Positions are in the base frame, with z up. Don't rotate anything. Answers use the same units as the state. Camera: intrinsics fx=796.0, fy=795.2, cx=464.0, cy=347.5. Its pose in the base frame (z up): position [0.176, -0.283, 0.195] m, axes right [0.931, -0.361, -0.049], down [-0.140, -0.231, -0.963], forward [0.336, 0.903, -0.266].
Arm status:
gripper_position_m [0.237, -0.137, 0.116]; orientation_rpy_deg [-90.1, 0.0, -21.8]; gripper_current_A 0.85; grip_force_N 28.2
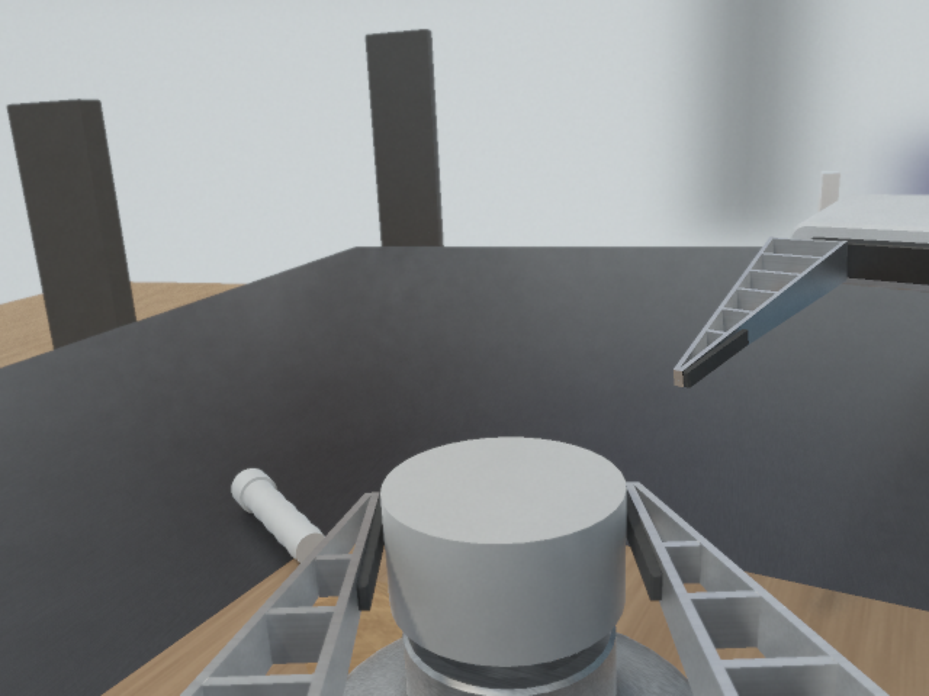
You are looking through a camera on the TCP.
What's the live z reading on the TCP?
0.116 m
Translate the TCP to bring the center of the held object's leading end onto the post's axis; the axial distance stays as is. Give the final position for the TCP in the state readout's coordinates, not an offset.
[0.237, -0.137, 0.116]
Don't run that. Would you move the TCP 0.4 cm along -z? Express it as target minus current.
[0.000, 0.000, -0.004]
